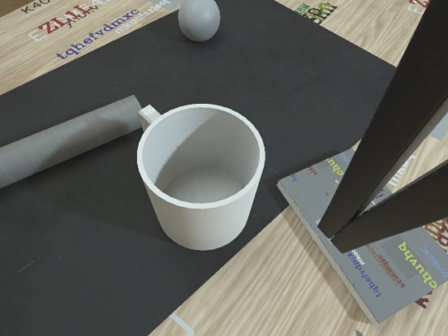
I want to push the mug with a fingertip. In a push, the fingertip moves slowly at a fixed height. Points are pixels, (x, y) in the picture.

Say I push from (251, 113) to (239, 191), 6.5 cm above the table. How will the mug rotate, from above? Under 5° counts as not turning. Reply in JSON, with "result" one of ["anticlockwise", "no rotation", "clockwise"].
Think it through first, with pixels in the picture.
In the picture, it goes mostly down.
The center of mass is at (197, 181). Projected to the push's height, it's at (196, 163).
The push's line passes right of the center of mass.
Pushing down, right of the center of mass, turns it clockwise.
Answer: {"result": "clockwise"}
